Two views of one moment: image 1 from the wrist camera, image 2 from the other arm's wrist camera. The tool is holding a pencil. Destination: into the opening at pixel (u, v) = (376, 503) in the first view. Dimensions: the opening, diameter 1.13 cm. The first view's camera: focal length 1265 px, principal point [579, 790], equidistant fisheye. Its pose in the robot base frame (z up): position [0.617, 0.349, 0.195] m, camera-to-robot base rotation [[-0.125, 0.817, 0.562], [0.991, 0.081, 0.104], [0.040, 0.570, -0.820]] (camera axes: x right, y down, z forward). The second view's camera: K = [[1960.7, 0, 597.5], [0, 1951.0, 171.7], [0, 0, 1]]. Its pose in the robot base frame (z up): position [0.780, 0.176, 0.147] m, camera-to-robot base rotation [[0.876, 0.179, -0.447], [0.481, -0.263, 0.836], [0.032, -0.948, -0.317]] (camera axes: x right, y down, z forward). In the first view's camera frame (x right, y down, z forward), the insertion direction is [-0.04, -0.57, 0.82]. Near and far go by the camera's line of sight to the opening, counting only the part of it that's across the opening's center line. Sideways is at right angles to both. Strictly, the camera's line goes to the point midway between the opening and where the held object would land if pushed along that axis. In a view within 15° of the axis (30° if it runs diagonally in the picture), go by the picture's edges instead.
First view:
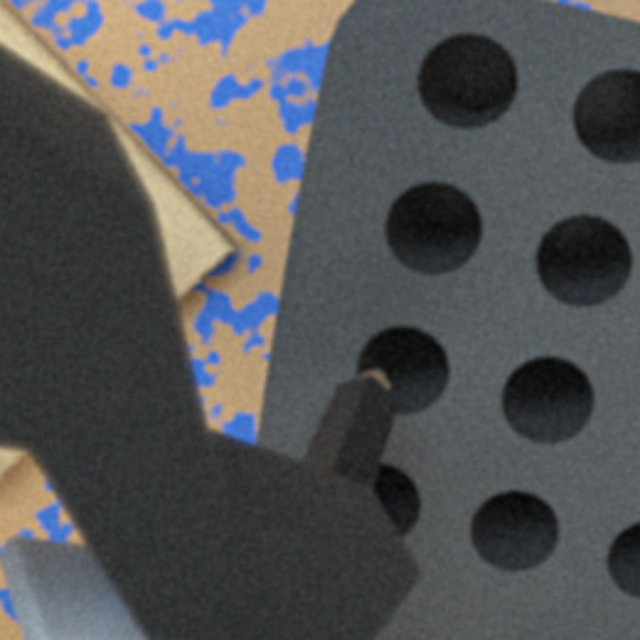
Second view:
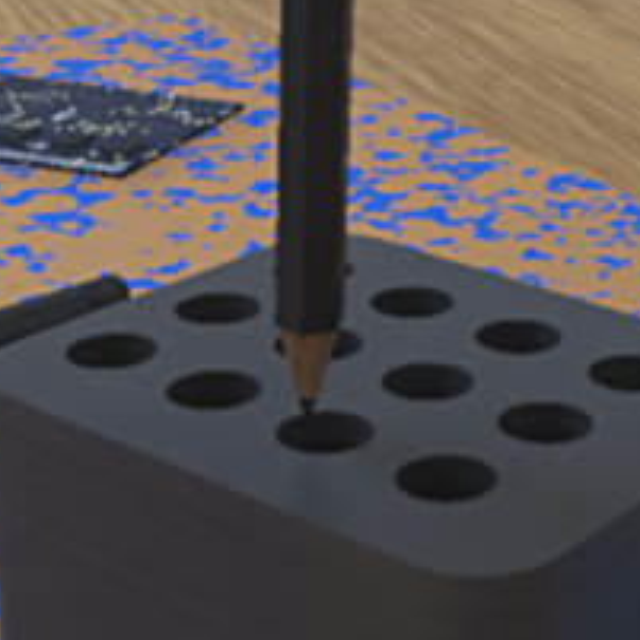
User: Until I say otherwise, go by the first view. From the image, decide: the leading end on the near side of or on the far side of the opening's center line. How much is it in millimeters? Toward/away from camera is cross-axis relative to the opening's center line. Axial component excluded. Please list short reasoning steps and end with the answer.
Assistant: The first view: leading end at [379, 371], opening at [376, 503]
The second view: leading end at [307, 417], opening at [446, 478]
Let g be the gap along the axis, d the offset away from the first view's camera, and s the offset to the right in the first view
s ≈ -4.7 mm
In the first view it looks -15.3 mm out along the axis: 0.39 g + 0.92 d + 0.03 s = -15.3
In the second view it looks 6.8 mm out along the axis: 0.89 g - 0.33 d + 0.32 s = 6.8
Solving: g = 2.8 mm, d = -17.7 mm
Final answer: near side, 17.7 mm
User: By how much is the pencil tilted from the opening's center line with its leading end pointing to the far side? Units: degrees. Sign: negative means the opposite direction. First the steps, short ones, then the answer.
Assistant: Leading end at [379, 371]
20 mm back along its center line: [353, 434]
If it were straight, that would be at [358, 423]
The difference has a component of 12.0 px to the far side
At about 9.08 px/mm, that's 12.0 / 9.08 = 1.3 mm
Its back end leans asin(1.3 / 20) = 4° that way, so its leading end points to the near side
Final answer: -4
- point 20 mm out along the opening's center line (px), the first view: [358, 570]
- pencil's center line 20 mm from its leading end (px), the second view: [311, 254]
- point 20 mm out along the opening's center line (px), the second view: [447, 307]
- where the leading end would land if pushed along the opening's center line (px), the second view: [307, 439]
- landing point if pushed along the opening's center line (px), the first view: [381, 365]
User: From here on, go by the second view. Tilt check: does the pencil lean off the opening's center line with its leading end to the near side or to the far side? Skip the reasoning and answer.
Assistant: far side
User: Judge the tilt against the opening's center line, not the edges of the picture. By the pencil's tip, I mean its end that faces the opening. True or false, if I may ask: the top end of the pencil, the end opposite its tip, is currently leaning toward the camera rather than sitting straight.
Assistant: True
